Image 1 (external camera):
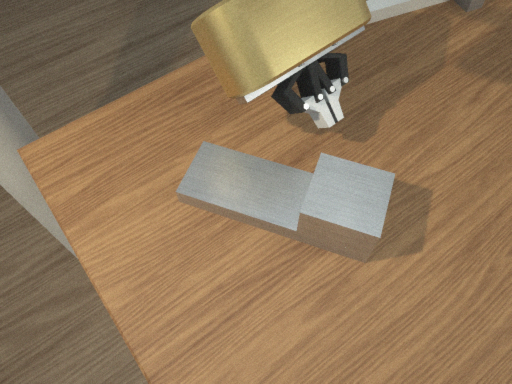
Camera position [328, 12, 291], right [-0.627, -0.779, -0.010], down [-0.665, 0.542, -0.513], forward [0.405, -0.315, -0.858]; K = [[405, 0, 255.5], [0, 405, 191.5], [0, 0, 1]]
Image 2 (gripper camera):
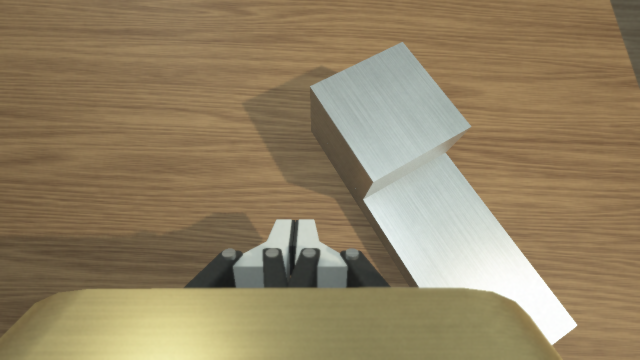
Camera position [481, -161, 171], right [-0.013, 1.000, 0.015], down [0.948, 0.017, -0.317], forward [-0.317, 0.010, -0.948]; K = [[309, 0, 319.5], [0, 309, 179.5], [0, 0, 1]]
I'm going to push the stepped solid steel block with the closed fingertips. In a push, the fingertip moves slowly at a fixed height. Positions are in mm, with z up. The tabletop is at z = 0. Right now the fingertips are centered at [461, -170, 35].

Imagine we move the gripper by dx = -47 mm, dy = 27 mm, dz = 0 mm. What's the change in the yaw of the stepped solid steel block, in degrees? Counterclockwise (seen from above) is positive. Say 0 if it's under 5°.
-13

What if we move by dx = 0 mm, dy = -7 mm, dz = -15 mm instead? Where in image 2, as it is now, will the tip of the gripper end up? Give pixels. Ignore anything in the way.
[283, 239]

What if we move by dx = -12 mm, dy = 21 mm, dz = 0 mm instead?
[342, 209]

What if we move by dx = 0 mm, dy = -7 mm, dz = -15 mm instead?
[283, 239]

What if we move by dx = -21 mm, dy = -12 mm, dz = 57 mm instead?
[245, 129]

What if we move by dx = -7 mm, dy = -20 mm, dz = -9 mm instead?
[254, 221]

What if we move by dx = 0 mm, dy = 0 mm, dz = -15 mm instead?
[297, 239]

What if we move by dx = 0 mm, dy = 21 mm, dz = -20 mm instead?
[340, 241]

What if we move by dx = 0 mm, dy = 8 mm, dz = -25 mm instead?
[314, 242]
